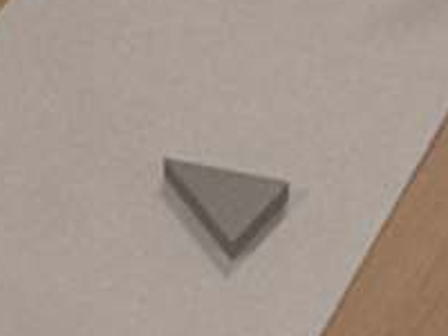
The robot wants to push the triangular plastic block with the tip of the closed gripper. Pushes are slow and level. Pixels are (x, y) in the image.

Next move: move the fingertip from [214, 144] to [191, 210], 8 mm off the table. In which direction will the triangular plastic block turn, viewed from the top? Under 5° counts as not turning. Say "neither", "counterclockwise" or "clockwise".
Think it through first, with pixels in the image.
In the image, it goes mostly down.
The center of mass is at [227, 202].
The push's line passes left of the center of mass.
Pushing down, left of the center of mass, turns it counterclockwise.
Answer: counterclockwise
